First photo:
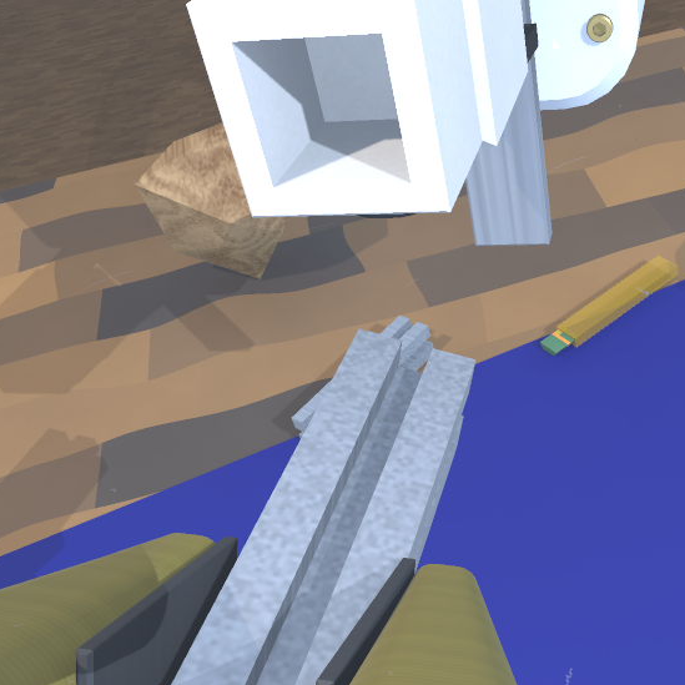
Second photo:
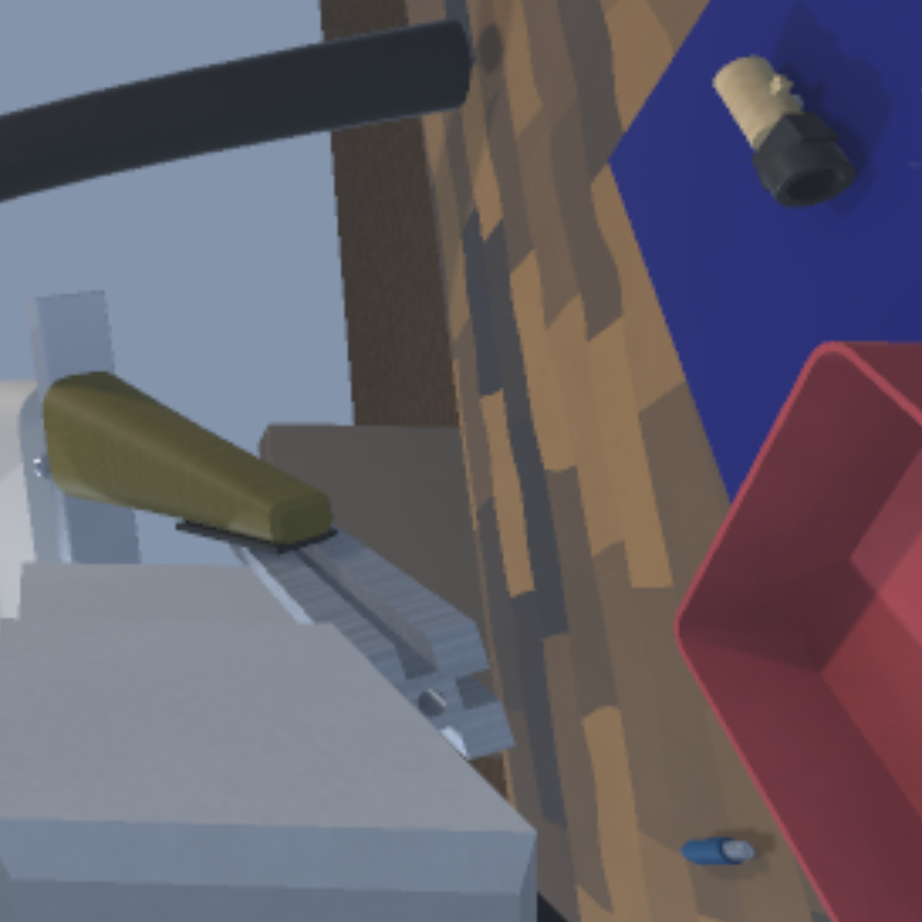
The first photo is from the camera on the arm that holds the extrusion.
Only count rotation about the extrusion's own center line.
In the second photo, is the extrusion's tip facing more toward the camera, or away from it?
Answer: toward
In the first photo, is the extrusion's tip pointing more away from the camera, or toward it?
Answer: away
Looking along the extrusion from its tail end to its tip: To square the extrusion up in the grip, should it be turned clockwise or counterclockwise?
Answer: counterclockwise
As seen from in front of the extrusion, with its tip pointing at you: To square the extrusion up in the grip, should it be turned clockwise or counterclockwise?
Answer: clockwise
